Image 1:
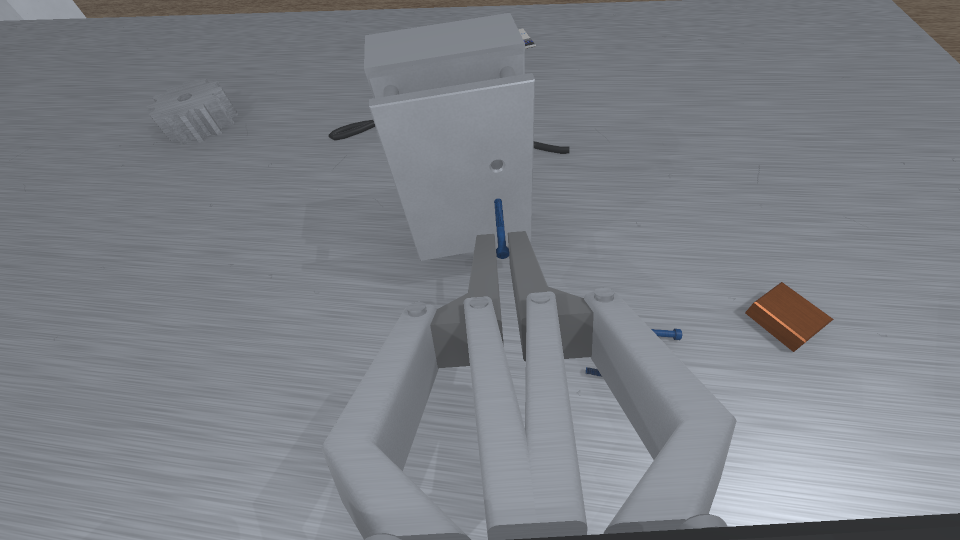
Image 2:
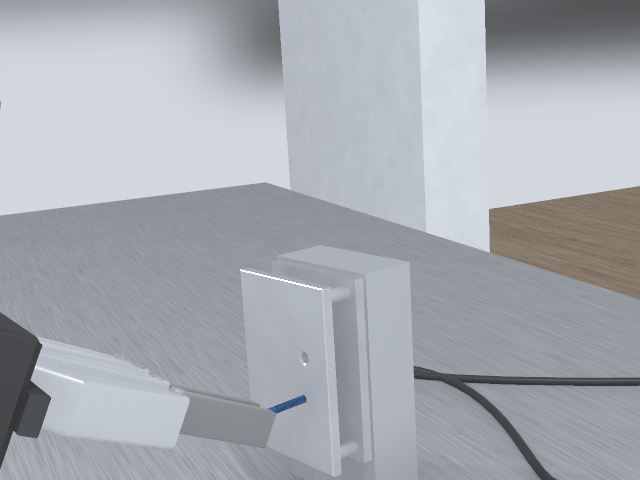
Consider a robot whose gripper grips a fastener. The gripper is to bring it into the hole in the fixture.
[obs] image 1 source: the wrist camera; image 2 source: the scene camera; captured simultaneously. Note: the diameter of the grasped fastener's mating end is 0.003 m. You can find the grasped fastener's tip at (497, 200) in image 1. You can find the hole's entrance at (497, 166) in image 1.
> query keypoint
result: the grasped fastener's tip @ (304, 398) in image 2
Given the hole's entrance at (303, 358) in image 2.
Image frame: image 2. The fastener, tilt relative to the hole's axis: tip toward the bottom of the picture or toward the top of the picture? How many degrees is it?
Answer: 0°
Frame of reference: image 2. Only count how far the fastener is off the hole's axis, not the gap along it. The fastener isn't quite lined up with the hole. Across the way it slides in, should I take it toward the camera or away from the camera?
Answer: toward
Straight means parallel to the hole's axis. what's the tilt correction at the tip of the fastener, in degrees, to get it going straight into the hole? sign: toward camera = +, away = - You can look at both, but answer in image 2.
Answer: -7°
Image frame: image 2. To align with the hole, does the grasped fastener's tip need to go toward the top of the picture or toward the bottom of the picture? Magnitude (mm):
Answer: up, 14.2 mm
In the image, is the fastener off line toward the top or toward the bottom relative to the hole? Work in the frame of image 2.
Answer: Toward the bottom
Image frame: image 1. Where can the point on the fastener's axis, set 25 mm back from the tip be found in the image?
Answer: (502, 254)
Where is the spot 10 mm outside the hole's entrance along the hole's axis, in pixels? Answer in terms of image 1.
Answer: (502, 184)
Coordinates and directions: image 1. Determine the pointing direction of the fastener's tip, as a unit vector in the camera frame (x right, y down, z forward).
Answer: [-0.05, -0.83, 0.55]
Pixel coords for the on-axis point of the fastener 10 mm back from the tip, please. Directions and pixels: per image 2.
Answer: (282, 407)
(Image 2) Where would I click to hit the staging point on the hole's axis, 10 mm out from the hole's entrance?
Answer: (283, 365)
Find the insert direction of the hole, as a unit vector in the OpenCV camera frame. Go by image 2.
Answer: [0.75, -0.18, 0.64]
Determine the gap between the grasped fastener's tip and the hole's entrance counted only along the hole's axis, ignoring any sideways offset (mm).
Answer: 0.3 mm
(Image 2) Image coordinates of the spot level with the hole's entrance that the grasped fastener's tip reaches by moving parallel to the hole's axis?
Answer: (305, 398)
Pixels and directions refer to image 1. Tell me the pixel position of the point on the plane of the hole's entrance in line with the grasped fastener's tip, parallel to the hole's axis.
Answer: (497, 200)
